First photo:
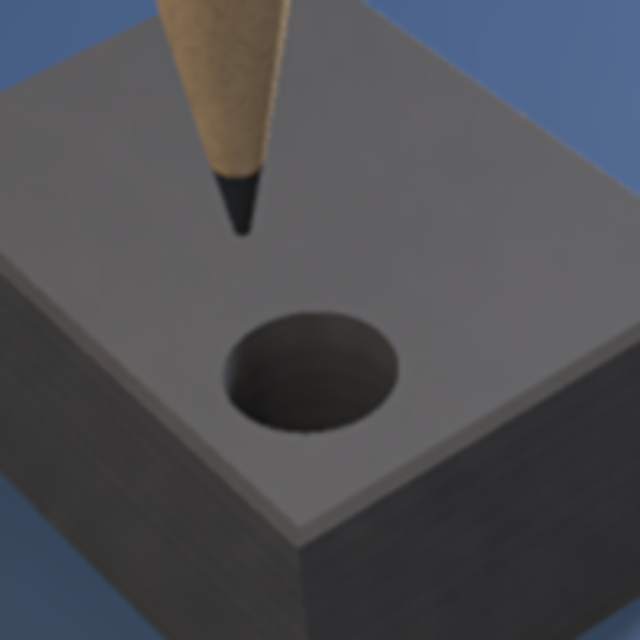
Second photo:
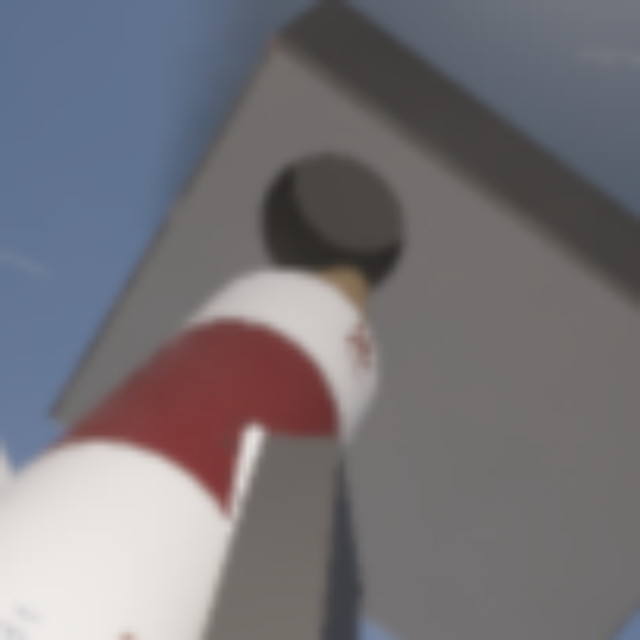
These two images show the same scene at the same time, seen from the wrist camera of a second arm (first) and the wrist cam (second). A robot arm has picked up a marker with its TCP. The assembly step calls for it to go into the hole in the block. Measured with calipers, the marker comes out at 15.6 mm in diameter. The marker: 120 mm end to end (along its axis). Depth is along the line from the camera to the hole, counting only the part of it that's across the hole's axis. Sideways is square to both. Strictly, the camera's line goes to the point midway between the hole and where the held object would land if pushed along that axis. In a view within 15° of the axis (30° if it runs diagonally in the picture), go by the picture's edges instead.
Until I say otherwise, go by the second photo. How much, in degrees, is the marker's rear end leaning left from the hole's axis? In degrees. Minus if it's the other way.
+3.7
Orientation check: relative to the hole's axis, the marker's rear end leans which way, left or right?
Left
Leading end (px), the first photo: (242, 230)
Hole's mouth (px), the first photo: (310, 371)
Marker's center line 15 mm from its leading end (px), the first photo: (230, 89)
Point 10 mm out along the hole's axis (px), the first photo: (302, 285)
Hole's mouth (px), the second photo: (332, 228)
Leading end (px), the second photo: (361, 272)
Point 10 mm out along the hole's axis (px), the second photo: (316, 252)
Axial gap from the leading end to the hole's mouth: 14.4 mm
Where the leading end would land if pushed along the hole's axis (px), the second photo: (380, 235)
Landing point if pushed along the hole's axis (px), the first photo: (257, 356)
